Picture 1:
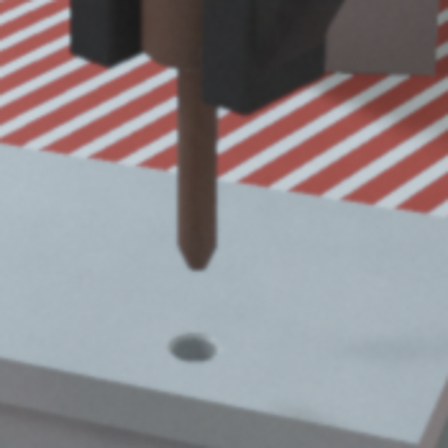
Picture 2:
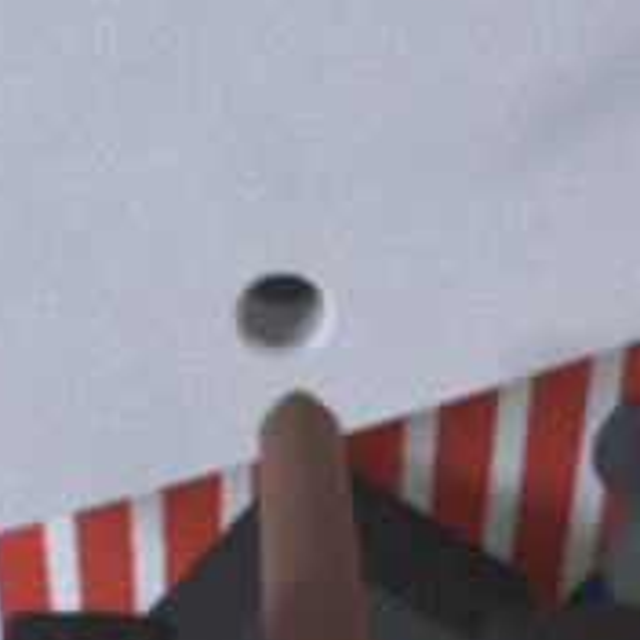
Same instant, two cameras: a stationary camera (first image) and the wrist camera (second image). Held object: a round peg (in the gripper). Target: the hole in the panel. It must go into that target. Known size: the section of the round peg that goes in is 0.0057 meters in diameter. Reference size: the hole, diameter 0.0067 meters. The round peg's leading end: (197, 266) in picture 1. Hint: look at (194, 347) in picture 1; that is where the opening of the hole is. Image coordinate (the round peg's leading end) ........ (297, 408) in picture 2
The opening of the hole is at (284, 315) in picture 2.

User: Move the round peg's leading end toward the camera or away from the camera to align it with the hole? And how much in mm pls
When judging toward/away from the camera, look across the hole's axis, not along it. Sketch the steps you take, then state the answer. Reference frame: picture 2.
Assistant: Picture 2: leading end at (297, 408), hole at (284, 315)
Picture 1: leading end at (197, 266), hole at (194, 347)
Let g be the gap along the axis, d the offset away from picture 2's camera, and s the offset to the right in picture 2
s ≈ 0.5 mm
In picture 2 it looks 6.5 mm out along the axis: 0.48 g + 0.88 d = 6.5
In picture 1 it looks 11.5 mm out along the axis: 0.84 g - 0.45 d - 0.31 s = 11.5
Solving: g = 13.8 mm, d = -0.1 mm
Answer: 0.1 mm away
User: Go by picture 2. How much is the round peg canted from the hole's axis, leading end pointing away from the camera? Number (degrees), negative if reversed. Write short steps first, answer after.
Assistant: If it were straight, the round peg would be seen about 32° from end-on
It's seen about 32° from end-on
Its tail end leans 32 - 32 = 0°
Answer: 0
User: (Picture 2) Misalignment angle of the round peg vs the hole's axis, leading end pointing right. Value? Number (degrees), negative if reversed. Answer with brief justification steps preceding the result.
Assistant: Leading end at (297, 408)
20 mm back along its center line: (312, 591)
If it were straight, that would be at (312, 593)
The difference has a component of 0.5 px right
At about 17.4 px/mm, that's 0.5 / 17.4 = 0.0 mm
Its tail end leans asin(0.0 / 20) = 0° that way
Answer: 0
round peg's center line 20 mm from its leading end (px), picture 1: (197, 140)
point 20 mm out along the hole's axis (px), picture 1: (194, 227)
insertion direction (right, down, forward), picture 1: [0.04, 0.89, 0.45]
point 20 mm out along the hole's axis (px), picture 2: (295, 460)
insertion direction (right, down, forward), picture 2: [0.00, -0.40, 0.92]
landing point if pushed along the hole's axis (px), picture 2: (290, 313)
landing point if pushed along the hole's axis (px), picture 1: (197, 348)
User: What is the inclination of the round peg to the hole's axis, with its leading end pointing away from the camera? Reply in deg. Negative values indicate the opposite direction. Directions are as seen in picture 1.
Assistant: 0
